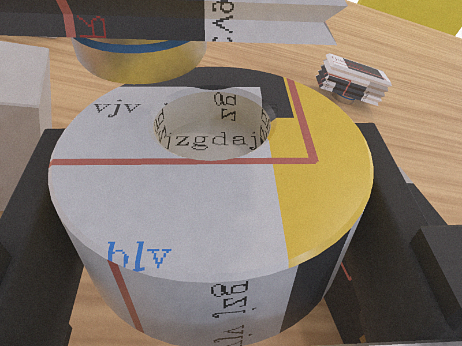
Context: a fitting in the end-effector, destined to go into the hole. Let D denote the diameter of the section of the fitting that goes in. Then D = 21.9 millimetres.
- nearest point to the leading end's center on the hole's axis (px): [210, 60]
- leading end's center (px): [143, 51]
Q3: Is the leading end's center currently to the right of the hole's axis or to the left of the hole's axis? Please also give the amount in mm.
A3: 11.2 mm left
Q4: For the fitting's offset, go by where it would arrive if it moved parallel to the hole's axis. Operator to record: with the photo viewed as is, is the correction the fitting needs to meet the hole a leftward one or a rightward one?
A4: Rightward
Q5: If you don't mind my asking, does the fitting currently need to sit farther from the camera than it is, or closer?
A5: closer
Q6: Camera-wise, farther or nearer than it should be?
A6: Farther
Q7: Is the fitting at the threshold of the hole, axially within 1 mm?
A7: no
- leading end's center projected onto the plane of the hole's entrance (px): [153, 108]
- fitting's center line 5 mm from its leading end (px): [139, 22]
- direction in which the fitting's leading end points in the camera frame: [-0.04, 0.69, 0.73]
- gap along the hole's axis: 11.8 mm
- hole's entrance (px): [212, 117]
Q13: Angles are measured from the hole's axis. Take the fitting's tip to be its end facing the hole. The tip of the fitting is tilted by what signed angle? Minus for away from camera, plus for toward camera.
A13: -3°
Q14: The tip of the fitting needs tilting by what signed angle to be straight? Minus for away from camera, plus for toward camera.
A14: +3°
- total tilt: 3 degrees
